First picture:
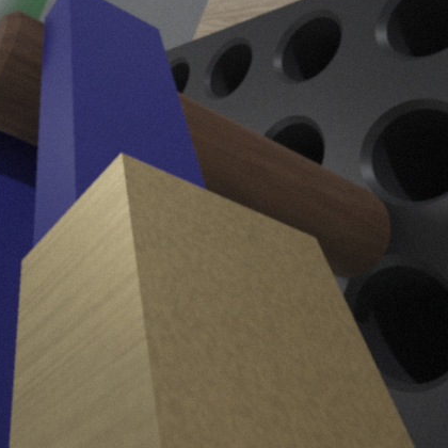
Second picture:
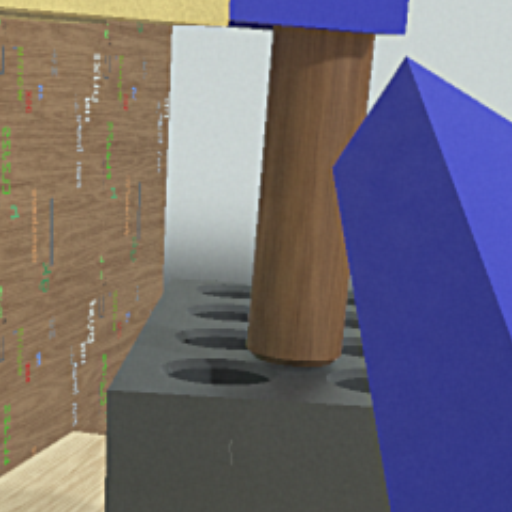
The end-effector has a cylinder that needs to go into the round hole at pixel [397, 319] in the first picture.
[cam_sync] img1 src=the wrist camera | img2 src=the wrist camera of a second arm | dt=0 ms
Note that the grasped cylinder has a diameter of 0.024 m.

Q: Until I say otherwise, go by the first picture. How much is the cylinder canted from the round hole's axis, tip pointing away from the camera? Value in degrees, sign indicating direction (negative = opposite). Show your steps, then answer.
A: If it were straight, the cylinder would be seen about 40° from end-on
It's seen about 41° from end-on
Its tail end leans 41 - 40 = 1° further from the camera, so its tip points nearer to the camera
=> -1
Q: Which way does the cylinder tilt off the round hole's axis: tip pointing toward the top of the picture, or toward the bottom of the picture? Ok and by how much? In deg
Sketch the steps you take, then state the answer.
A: Tip at (351, 232)
50 mm back along its center line: (201, 161)
If it were straight, that would be at (201, 166)
The difference has a component of 4.7 px toward the top of the picture
At about 4.27 px/mm, that's 4.7 / 4.27 = 1.1 mm
Its tail end leans asin(1.1 / 50) = 1° that way, so its tip points toward the bottom of the picture
=> Down, 1°
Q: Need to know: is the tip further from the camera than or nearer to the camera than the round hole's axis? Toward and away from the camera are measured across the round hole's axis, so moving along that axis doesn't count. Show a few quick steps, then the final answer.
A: The first picture: tip at (351, 232), round hole at (397, 319)
The second picture: tip at (293, 358), round hole at (219, 371)
Let g be the gap along the axis, d the offset away from the first picture's camera, and s the offset downward in the first picture
s ≈ -15.0 mm
In the first picture it looks 13.1 mm out along the axis: 0.57 g + 0.82 d + 0.07 s = 13.1
In the second picture it looks 4.3 mm out along the axis: 0.98 g + 0.22 d + 0.05 s = 4.3
Solving: g = 1.5 mm, d = 16.2 mm
=> Further
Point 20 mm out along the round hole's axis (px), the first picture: (335, 295)
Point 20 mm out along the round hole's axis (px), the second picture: (223, 289)
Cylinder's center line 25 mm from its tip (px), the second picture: (302, 258)
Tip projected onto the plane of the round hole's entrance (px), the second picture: (292, 364)
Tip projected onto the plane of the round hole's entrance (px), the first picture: (355, 234)
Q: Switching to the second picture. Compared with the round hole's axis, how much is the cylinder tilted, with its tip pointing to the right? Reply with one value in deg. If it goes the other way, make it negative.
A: -1
